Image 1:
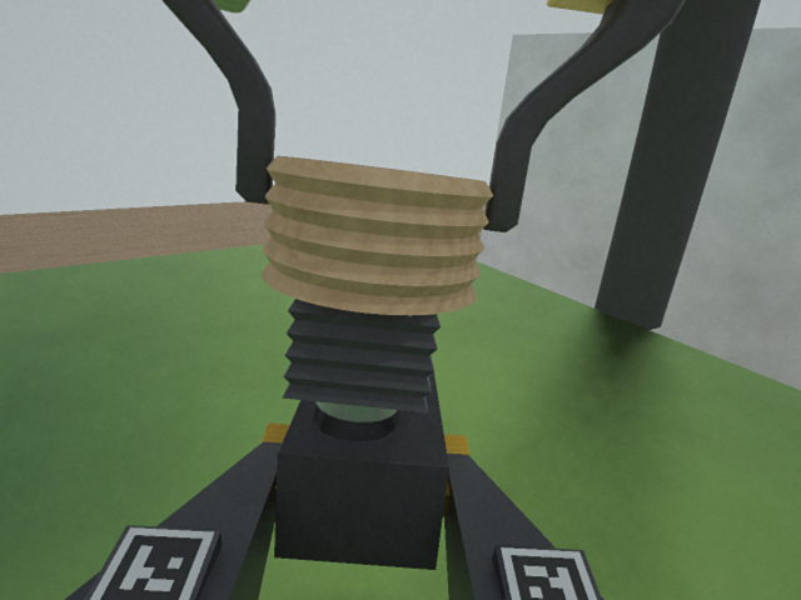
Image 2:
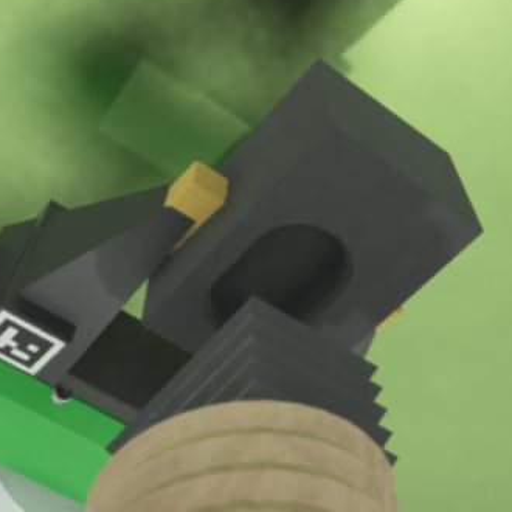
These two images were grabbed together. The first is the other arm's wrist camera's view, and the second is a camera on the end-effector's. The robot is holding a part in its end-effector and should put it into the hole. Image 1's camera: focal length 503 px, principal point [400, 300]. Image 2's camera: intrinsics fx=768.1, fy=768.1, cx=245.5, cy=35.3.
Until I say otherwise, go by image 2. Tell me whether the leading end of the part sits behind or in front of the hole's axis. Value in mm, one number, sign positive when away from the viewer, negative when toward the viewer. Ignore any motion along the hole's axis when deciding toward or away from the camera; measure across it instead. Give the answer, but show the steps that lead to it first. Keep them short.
Image 2: leading end at [237, 374], hole at [277, 288]
Image 1: leading end at [359, 390], hole at [358, 407]
Let g be the gap along the axis, d the offset away from image 2's camera, and s the offset to the right in image 2
s ≈ -7.8 mm
In image 2 it looks 14.9 mm out along the axis: 0.66 g + 0.75 d + 0.03 s = 14.9
In image 1 it looks 3.9 mm out along the axis: 0.89 g - 0.37 d + 0.27 s = 3.9
Solving: g = 11.1 mm, d = 10.4 mm
Answer: 10.4

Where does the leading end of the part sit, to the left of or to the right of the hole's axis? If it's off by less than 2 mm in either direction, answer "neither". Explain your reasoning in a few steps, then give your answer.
Leading end at [237, 374], hole at [277, 288]
Gap along the axis ≈ 11.1 mm
Pushed straight in, it lands at [238, 329]
Its miss has a component of 39.8 px to the left
Scale that way ≈ 5.1 px/mm
Offset = 39.8 / 5.1 = 7.8 mm
Answer: left

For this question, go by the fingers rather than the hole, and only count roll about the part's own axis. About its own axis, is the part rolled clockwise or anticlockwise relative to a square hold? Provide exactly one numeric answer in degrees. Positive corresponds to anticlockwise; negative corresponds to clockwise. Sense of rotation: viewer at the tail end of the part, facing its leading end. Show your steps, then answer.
Across its leading end, its midline runs from [197, 353] to [276, 395]
Square in the fingers, that would run from [197, 353] to [276, 395]
So it's rolled about 0°
Answer: 0

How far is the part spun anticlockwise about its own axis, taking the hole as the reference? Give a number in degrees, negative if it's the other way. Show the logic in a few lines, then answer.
Across its leading end, its midline runs from [197, 353] to [276, 395]
Matched to the hole, that would run from [198, 352] to [275, 395]
So it's rolled about 1° anticlockwise
Answer: 1
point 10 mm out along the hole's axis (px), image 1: [360, 372]
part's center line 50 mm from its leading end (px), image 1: [382, 170]
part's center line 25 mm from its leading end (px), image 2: [239, 505]
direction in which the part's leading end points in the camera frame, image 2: [-0.02, -0.41, 0.91]
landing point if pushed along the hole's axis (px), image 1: [355, 433]

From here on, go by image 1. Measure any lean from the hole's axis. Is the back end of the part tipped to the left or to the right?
right

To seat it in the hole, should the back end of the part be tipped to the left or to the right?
left
